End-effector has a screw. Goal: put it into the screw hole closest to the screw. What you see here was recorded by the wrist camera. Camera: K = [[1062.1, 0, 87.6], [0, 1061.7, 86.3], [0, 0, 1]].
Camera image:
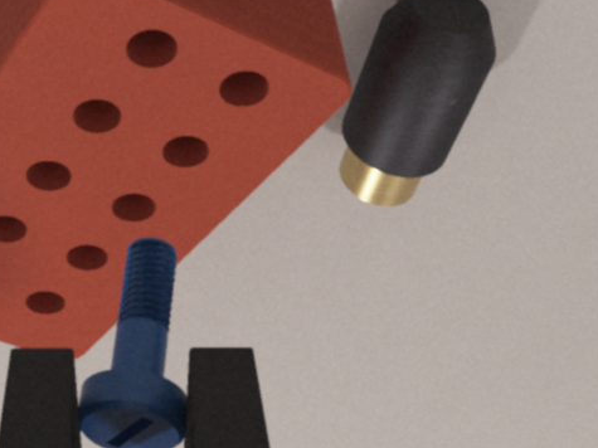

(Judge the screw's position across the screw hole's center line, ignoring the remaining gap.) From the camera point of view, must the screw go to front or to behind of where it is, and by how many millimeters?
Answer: To behind, 0.9 mm
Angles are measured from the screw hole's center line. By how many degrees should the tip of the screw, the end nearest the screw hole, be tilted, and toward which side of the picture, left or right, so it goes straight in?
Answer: 7.3° to the left
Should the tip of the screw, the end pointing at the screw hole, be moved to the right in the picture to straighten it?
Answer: No
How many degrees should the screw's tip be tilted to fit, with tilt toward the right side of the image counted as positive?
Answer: -7.3°
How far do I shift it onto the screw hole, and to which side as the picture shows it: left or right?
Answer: 0.8 mm to the right
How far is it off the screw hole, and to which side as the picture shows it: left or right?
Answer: 0.8 mm to the left
